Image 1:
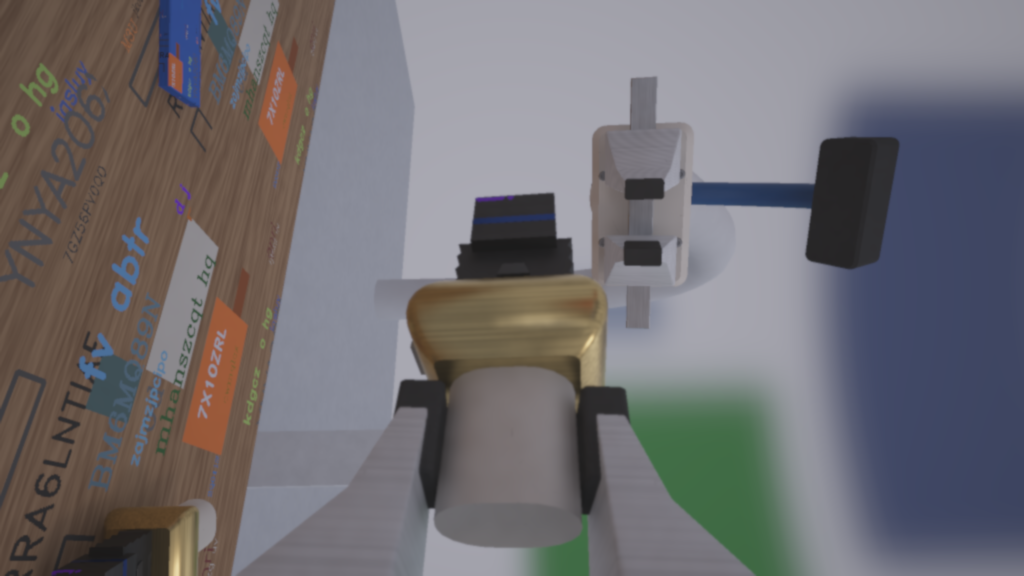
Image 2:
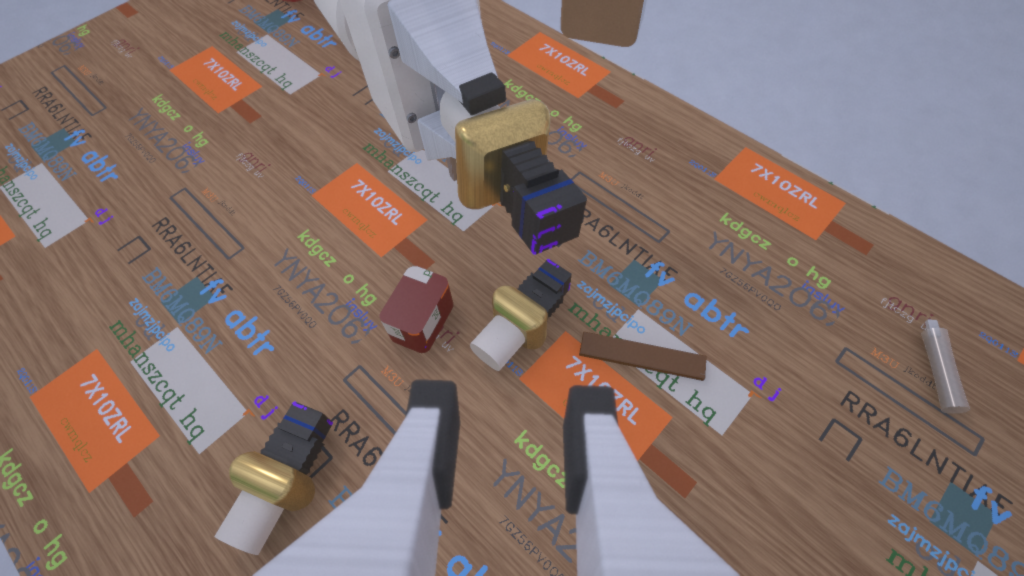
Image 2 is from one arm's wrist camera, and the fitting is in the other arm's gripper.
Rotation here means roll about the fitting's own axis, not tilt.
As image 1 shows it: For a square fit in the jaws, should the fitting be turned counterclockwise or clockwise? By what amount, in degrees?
clockwise, 7°
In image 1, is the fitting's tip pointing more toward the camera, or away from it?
away
